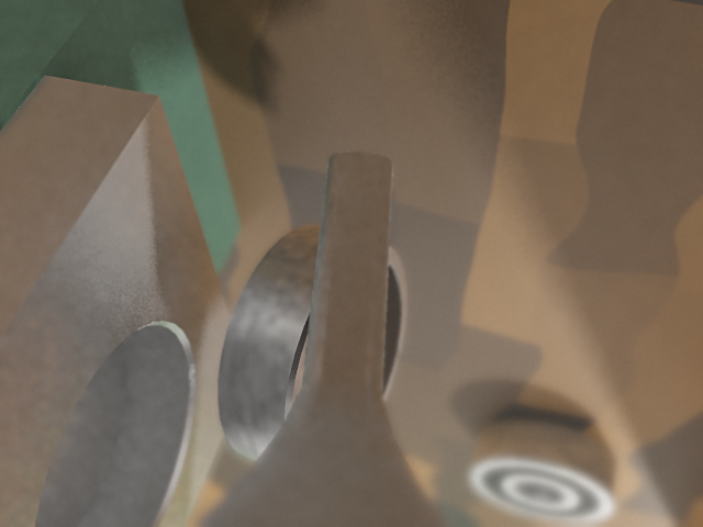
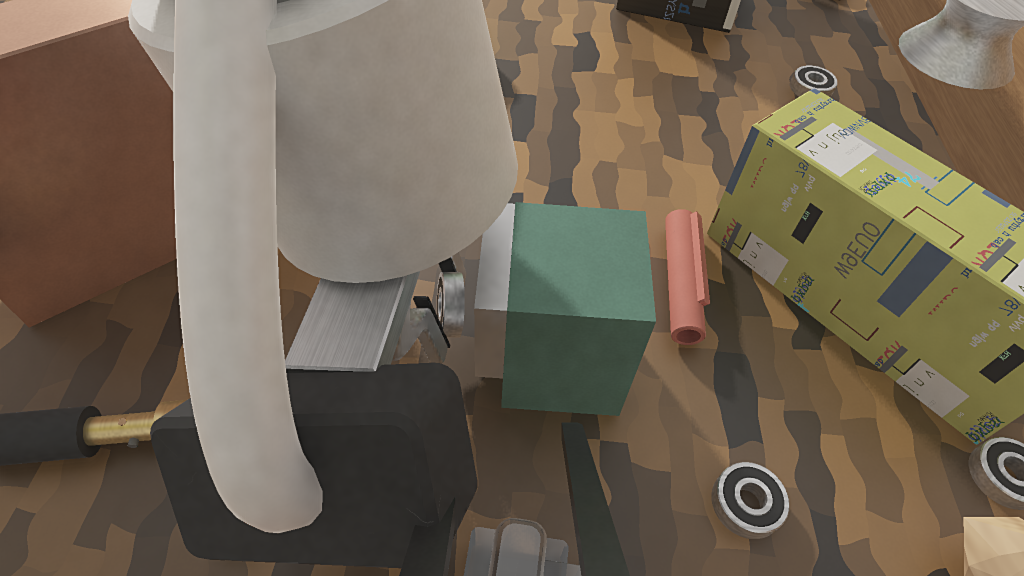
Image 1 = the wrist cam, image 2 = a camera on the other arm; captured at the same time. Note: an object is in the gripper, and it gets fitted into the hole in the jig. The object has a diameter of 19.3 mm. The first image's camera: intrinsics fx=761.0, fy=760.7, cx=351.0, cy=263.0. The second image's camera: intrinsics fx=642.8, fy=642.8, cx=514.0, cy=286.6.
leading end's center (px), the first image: [292, 342]
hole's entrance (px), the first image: [128, 466]
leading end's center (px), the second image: [459, 304]
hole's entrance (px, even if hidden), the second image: [481, 286]
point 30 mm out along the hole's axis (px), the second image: [372, 279]
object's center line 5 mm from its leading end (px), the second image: [442, 304]
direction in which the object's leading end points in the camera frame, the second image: [0.97, 0.02, 0.23]
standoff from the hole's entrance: 6.6 mm
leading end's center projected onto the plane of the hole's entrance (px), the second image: [481, 306]
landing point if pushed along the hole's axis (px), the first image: [216, 323]
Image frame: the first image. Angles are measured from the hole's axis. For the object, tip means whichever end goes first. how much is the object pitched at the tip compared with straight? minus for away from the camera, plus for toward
-13°
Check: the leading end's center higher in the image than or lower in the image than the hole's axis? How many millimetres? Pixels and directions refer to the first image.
11.6 mm higher
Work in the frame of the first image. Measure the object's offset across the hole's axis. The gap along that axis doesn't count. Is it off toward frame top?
Yes
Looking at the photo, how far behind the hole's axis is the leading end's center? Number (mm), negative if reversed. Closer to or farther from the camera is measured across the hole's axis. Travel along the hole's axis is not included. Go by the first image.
8.2
